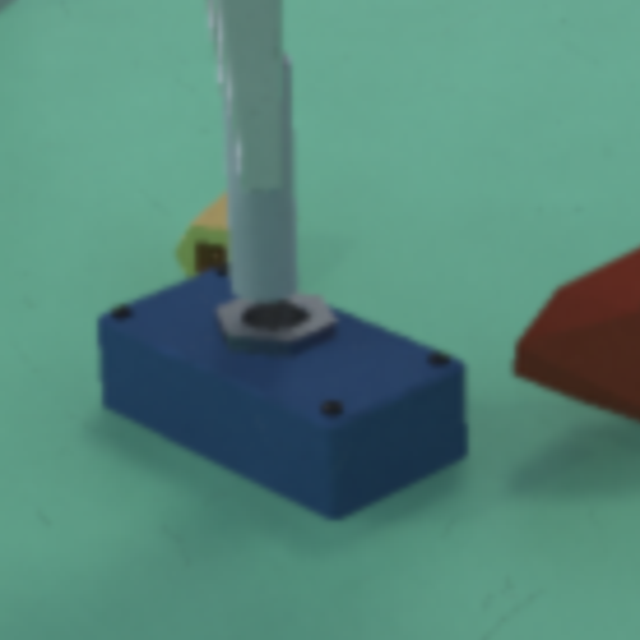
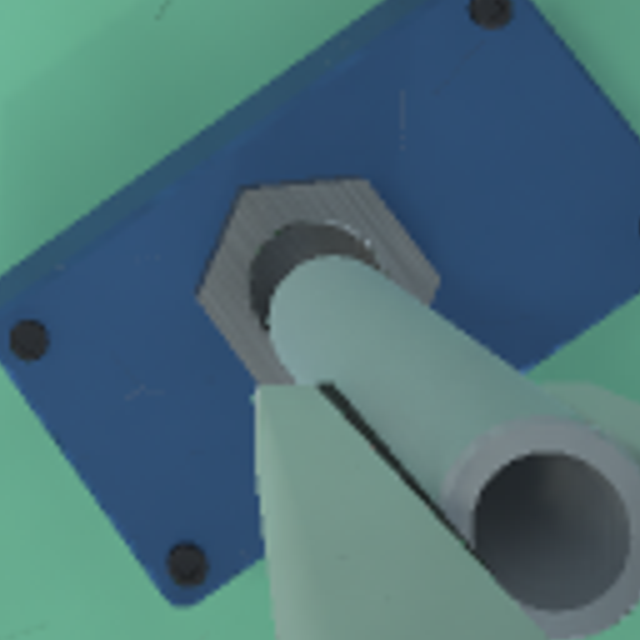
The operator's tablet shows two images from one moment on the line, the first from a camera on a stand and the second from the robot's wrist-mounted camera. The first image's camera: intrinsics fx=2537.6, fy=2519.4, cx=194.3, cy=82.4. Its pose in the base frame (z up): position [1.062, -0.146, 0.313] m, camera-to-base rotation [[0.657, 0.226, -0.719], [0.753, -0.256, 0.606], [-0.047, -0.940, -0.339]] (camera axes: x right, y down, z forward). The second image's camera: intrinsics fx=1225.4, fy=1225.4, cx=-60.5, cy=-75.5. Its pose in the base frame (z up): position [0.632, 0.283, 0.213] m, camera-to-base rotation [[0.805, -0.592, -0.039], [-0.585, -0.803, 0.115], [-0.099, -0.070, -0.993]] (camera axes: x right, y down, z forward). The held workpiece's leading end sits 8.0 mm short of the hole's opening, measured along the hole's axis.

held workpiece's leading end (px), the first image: (264, 286)
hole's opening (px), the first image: (275, 314)
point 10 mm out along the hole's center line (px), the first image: (273, 277)
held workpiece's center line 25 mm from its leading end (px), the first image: (261, 195)
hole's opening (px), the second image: (318, 289)
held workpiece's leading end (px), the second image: (336, 323)
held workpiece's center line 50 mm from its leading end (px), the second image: (495, 477)
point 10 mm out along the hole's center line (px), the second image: (335, 307)
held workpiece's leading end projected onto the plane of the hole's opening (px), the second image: (322, 308)
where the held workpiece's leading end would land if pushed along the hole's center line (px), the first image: (266, 316)

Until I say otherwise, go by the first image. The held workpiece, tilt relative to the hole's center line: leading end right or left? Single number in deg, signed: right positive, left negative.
-0.2

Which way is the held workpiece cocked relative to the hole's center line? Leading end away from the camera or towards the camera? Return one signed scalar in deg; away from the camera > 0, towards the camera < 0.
2.4

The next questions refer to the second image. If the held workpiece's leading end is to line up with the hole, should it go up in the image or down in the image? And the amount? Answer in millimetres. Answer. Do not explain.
up, 2.4 mm

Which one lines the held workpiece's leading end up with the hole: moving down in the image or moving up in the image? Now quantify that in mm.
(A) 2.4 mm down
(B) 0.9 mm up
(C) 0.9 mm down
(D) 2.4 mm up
D
